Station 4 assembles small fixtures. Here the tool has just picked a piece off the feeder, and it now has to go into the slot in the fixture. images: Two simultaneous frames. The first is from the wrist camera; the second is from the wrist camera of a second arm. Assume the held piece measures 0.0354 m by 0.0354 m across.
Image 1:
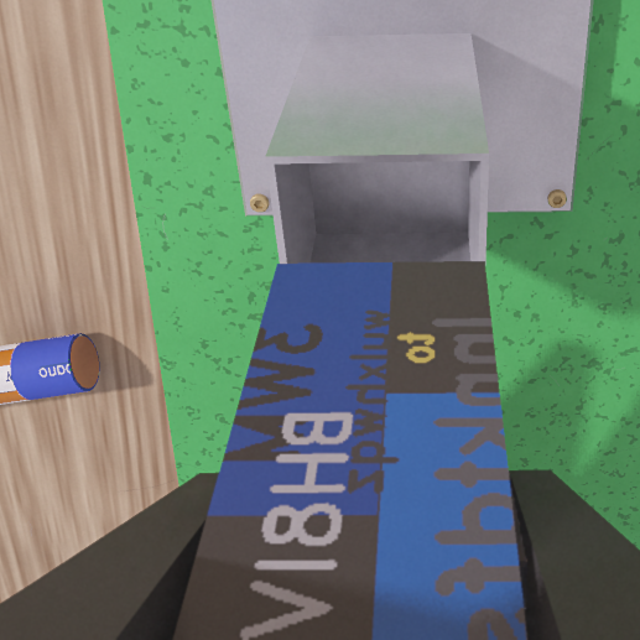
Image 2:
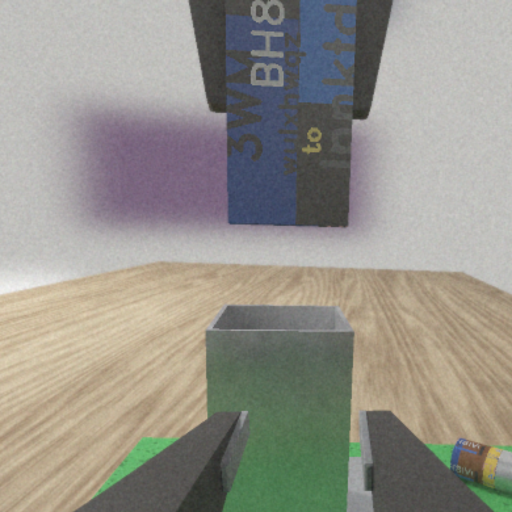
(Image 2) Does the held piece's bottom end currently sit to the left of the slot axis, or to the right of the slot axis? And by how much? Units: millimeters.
right, 1.9 mm
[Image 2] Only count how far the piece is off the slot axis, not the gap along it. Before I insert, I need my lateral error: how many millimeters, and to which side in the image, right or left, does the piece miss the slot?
1.9 mm, right
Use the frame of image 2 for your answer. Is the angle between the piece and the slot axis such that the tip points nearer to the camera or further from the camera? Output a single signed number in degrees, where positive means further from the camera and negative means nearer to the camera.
0
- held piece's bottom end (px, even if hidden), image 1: x=385, y=343
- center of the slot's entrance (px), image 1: x=381, y=251
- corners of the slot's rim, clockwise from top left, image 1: x=274, y=163, x=481, y=160, x=476, y=327, x=295, y=329
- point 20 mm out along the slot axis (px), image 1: x=377, y=304
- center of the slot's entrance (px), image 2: x=281, y=316
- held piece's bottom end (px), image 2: x=288, y=225
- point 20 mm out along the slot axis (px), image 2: x=282, y=258
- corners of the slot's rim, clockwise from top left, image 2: x=228, y=304, x=334, y=306, x=348, y=330, x=211, y=329
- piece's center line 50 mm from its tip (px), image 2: x=290, y=61
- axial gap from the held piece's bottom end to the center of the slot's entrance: 31.0 mm
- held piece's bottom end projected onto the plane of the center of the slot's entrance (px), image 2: x=287, y=316
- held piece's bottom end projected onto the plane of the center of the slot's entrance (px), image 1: x=391, y=254
